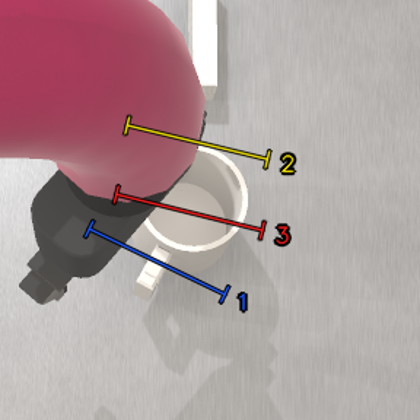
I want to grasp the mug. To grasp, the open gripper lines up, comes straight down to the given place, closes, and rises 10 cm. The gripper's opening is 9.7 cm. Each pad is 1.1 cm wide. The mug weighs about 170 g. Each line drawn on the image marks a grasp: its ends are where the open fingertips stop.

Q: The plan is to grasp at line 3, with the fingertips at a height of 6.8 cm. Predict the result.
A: It's held firmly, and lifts cleanly.
